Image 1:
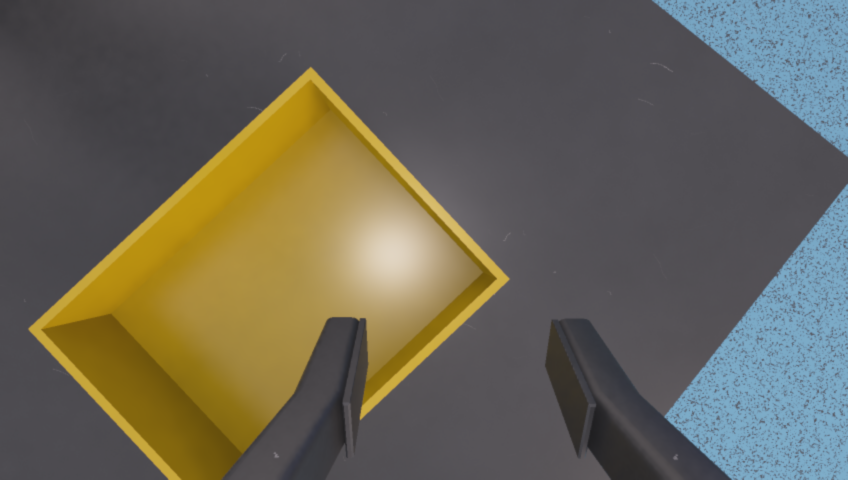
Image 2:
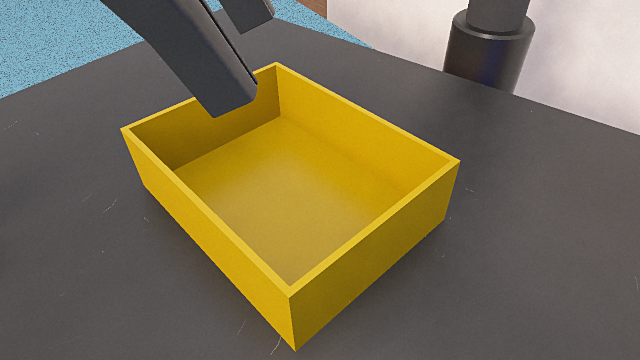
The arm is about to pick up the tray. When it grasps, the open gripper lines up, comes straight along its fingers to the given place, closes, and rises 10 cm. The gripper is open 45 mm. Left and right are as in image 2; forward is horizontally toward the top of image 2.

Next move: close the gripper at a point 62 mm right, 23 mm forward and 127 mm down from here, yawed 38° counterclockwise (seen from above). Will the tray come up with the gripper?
Yes.
